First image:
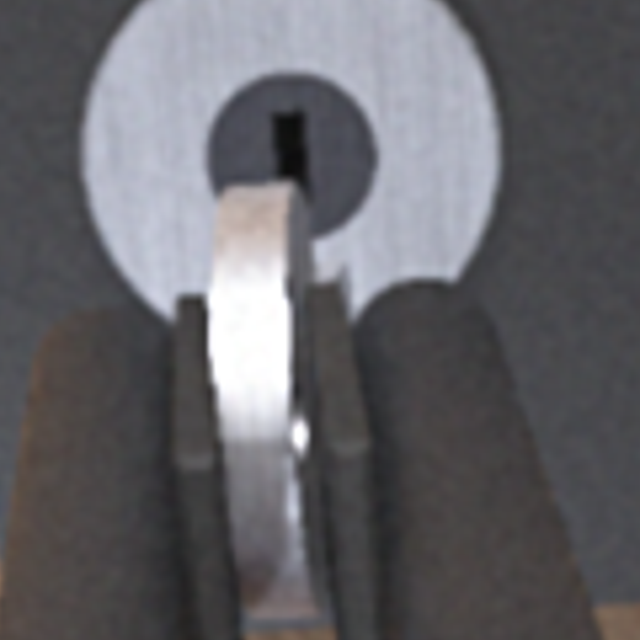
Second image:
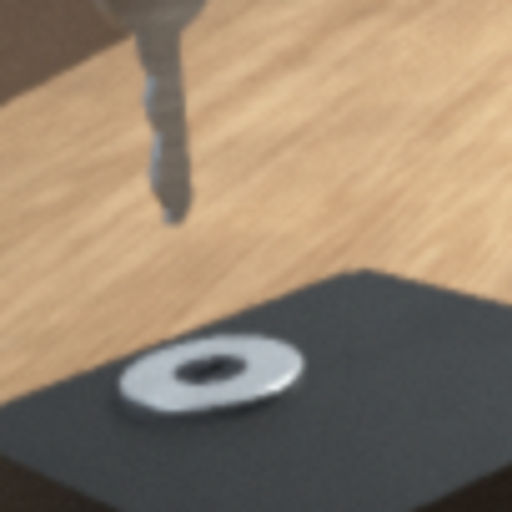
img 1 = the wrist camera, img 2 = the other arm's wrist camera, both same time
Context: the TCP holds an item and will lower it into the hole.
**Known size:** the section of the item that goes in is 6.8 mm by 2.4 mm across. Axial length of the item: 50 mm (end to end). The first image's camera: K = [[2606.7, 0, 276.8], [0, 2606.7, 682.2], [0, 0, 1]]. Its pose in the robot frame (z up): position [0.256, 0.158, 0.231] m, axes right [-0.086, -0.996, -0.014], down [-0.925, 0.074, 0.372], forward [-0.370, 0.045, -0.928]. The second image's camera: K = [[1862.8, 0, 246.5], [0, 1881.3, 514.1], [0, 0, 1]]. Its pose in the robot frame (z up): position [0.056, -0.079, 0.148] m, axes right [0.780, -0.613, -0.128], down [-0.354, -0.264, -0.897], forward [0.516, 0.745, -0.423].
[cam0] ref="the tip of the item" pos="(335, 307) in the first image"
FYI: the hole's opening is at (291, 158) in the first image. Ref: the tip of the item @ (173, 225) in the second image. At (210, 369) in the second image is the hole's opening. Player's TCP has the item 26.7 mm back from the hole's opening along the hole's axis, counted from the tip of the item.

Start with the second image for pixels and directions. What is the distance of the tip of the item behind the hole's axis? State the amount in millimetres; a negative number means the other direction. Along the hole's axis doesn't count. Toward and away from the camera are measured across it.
-5.0
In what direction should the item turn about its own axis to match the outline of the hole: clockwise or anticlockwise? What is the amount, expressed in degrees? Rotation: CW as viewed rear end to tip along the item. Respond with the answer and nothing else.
0.0 degrees
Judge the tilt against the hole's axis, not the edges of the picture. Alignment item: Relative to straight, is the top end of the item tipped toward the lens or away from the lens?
The top end is tipped 7.4° away from the lens.
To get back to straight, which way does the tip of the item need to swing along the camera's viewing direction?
Away from the camera
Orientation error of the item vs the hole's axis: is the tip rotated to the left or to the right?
Left
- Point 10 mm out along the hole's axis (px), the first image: (290, 185)
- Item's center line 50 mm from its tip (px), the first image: (254, 439)
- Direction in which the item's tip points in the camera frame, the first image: [0.10, -0.26, 0.96]
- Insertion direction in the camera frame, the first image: [0.01, -0.37, 0.93]
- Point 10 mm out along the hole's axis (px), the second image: (202, 312)
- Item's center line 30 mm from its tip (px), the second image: (156, 28)
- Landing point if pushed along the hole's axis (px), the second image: (196, 382)
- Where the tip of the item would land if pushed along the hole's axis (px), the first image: (333, 221)
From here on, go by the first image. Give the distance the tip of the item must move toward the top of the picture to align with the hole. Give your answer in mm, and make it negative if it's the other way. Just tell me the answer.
4.6
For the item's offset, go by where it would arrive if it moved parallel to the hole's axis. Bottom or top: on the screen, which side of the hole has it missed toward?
bottom
